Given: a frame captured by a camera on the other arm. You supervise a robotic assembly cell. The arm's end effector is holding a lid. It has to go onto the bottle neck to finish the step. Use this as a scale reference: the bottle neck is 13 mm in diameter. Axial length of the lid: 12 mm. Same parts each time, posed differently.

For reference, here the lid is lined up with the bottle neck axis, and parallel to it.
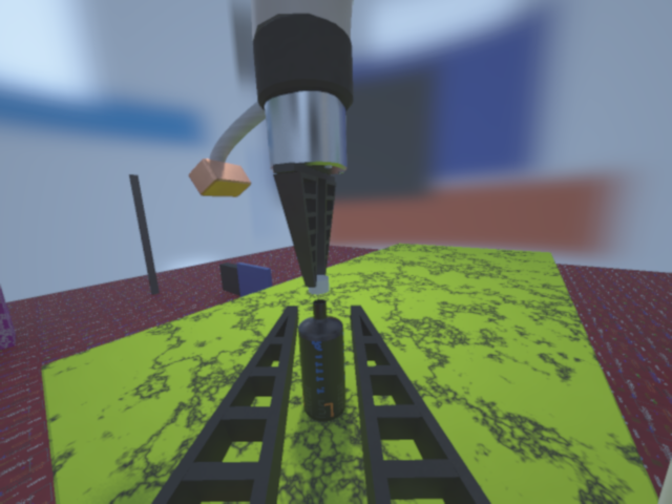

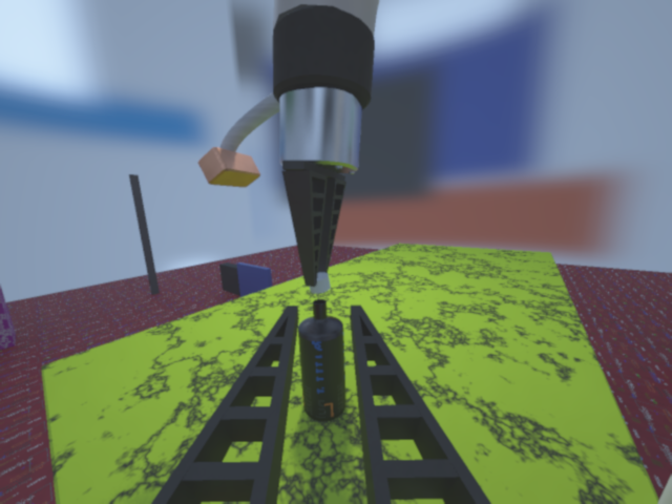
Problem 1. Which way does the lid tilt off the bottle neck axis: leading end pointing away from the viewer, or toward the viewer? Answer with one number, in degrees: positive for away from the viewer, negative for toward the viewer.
6
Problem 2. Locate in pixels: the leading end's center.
(320, 288)
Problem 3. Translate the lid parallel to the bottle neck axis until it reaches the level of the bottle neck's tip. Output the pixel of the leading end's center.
(321, 301)

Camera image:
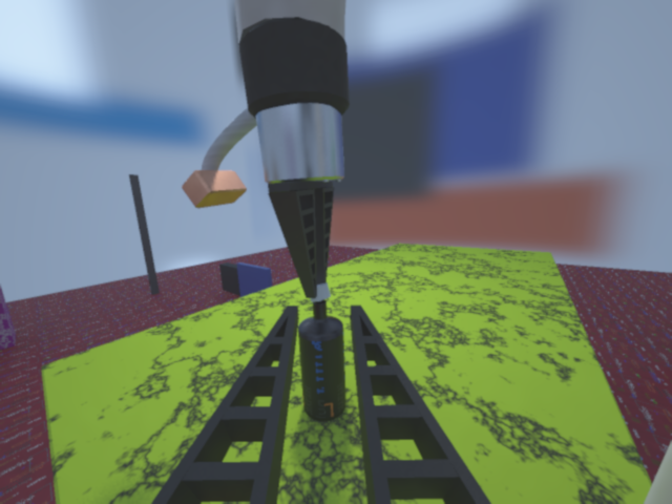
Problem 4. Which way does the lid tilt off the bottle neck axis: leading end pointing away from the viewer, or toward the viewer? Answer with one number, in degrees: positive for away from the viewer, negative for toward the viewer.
-12
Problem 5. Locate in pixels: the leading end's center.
(320, 298)
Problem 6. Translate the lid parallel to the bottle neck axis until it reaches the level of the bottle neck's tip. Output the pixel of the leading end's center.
(321, 301)

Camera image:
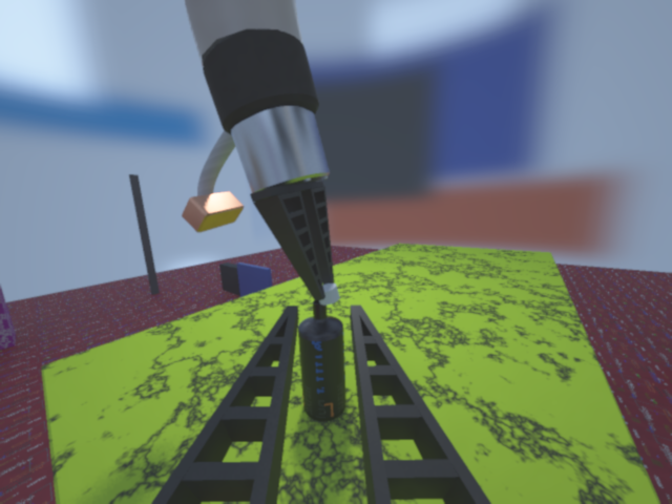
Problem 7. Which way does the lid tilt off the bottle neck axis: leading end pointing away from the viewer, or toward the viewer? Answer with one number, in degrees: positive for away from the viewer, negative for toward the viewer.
2
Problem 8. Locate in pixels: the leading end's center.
(329, 299)
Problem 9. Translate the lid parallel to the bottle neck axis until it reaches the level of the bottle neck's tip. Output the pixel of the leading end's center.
(329, 302)

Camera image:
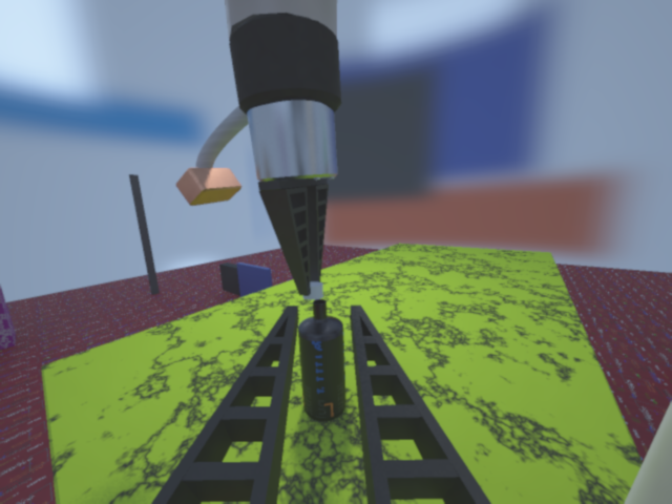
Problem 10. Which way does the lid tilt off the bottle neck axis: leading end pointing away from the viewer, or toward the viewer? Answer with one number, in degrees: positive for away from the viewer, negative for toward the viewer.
-5
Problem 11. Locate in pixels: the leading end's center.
(312, 297)
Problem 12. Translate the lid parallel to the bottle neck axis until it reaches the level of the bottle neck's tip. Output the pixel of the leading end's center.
(313, 301)

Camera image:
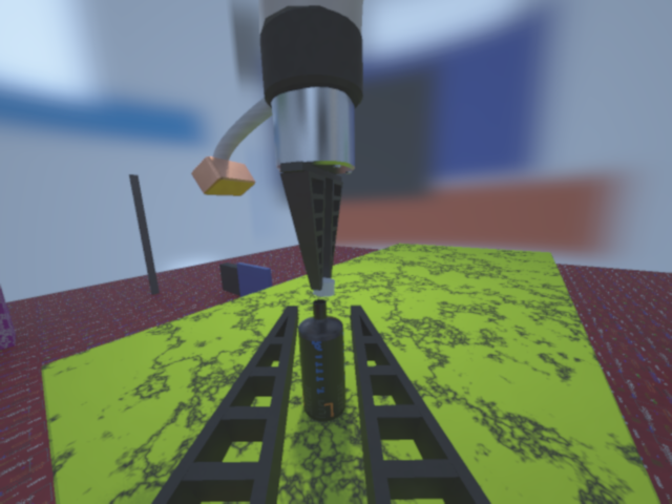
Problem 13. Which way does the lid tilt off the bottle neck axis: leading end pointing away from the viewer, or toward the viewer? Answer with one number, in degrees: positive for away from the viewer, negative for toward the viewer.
-3
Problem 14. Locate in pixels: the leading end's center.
(323, 293)
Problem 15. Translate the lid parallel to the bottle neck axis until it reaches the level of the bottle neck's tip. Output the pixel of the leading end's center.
(324, 304)

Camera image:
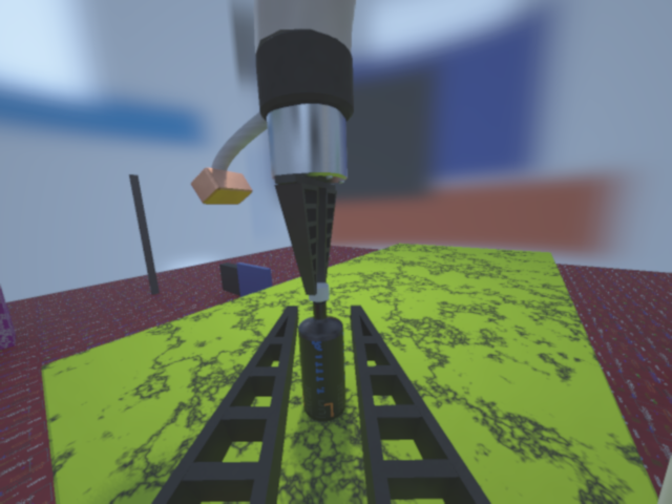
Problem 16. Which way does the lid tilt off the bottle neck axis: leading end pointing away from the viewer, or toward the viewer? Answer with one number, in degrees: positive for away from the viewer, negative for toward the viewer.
-2
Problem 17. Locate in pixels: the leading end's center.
(319, 298)
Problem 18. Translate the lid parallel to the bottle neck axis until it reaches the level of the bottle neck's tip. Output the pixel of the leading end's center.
(319, 301)

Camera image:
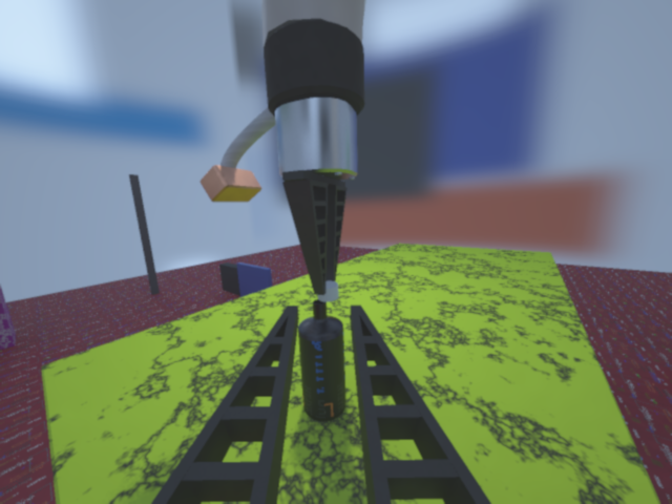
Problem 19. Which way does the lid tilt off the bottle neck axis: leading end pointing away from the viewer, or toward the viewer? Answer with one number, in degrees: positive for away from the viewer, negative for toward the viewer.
3
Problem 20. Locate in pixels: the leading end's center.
(328, 297)
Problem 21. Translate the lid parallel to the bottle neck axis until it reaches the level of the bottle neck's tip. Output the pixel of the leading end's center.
(328, 302)
